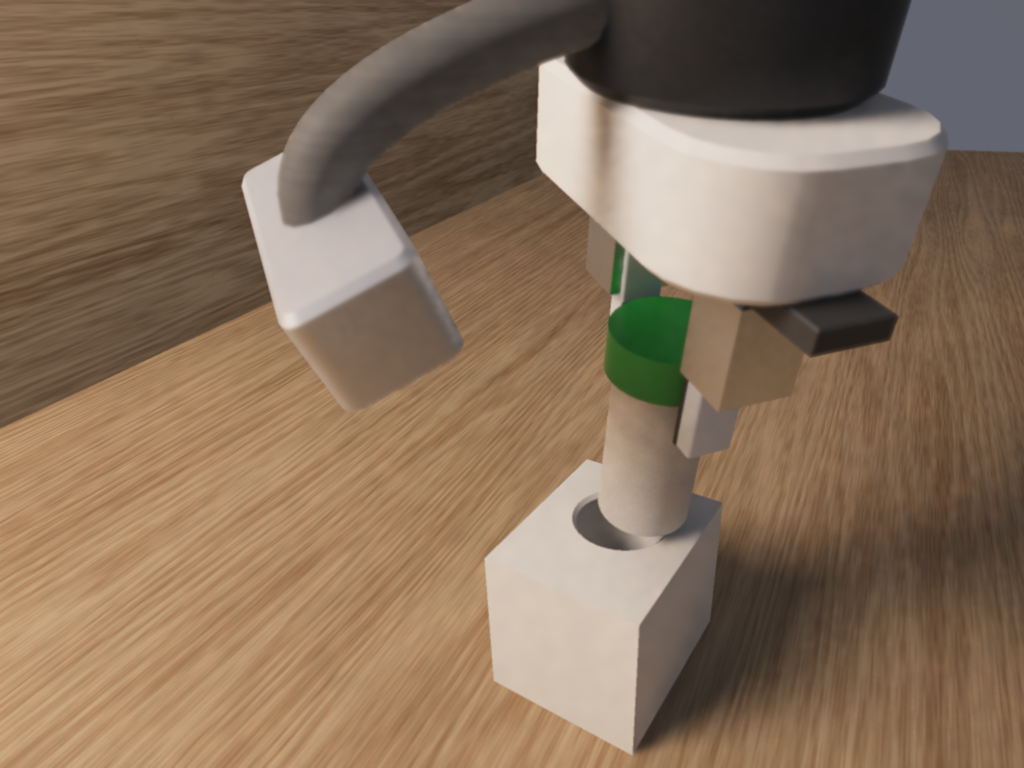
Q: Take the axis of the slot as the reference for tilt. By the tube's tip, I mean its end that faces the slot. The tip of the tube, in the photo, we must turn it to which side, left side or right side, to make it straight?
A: right

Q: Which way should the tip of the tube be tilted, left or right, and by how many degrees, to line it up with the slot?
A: Right, 5 degrees

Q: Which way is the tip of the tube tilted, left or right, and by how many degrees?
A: Left, 5 degrees

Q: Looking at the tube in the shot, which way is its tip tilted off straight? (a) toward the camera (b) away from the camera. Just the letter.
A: b

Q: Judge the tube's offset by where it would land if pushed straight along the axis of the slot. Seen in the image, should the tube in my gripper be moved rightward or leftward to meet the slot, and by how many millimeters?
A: Leftward, 6.4 mm

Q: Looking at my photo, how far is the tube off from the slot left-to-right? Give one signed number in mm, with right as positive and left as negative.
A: +6.4 mm

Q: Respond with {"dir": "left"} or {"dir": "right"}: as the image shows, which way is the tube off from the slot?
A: {"dir": "right"}
